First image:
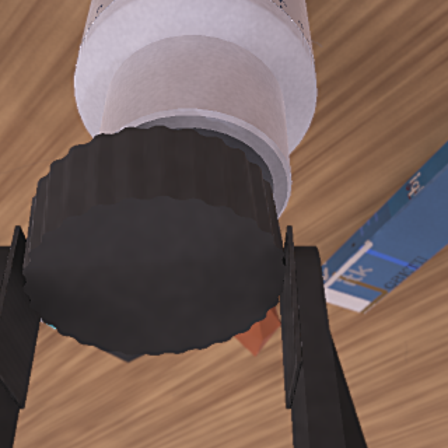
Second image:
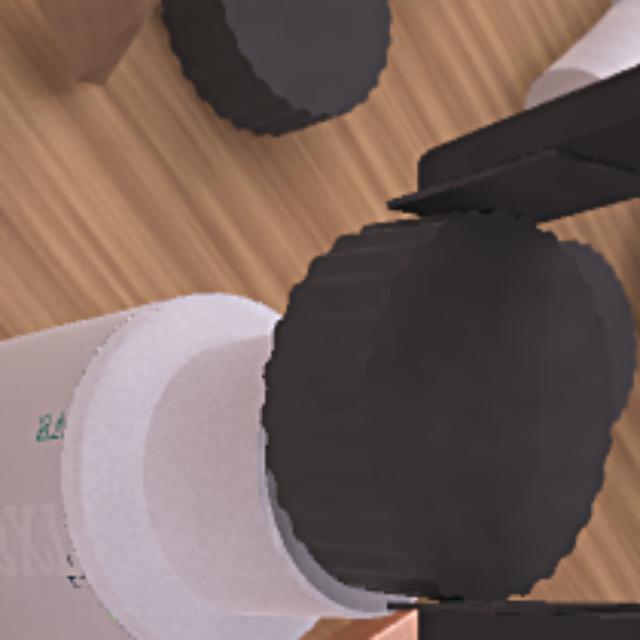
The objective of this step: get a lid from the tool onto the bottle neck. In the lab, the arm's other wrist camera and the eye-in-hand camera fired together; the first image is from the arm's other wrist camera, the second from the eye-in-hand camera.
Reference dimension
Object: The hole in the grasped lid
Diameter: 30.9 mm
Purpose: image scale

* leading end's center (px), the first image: [155, 220]
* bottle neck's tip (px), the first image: [192, 192]
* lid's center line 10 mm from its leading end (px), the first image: [157, 274]
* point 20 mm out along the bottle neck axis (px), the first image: [187, 302]
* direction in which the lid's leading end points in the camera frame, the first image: [-0.09, -0.78, 0.62]
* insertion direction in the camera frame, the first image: [0.00, -0.78, 0.62]
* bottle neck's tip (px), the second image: [372, 468]
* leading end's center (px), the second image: [398, 410]
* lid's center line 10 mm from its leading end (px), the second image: [479, 410]
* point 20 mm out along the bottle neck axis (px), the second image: [537, 454]
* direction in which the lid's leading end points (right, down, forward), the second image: [-0.67, -0.09, 0.74]
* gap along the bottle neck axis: 5 mm
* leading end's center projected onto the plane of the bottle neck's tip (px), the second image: [363, 414]
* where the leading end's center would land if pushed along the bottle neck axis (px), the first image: [157, 198]
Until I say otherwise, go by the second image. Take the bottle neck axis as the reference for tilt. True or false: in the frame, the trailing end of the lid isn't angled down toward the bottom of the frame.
False
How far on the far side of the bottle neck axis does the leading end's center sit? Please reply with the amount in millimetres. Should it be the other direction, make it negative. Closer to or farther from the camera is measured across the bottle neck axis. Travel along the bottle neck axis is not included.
-1
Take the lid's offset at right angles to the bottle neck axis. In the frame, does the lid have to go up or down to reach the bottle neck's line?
It has to go down in the frame.
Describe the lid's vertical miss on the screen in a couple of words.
Too far up
